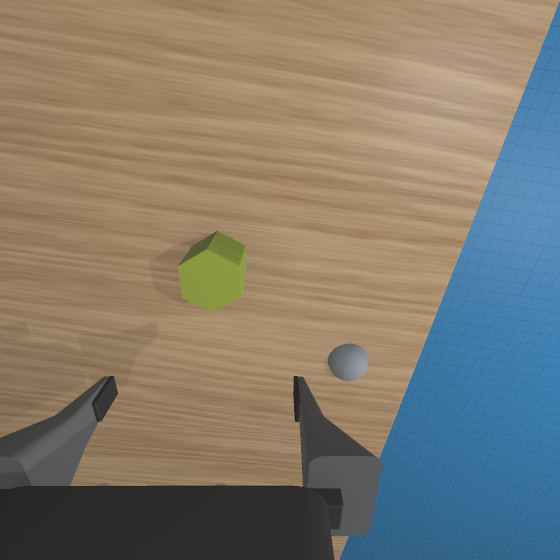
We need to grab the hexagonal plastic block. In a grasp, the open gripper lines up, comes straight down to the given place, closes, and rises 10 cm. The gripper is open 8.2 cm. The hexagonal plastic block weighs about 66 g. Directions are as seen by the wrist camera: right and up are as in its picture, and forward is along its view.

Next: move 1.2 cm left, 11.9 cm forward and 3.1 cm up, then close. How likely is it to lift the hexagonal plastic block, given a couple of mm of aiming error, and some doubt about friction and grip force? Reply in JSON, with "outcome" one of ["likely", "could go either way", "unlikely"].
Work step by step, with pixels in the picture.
Open fingertips: (172, 301) and (272, 301)
Their height above the table: 2.2 cm
Way in: clear.
The fingers overlap it by 2.2 cm from their tips.
They meet a corner or a slope.
That's too steep for friction to hold.
Answer: {"outcome": "unlikely"}
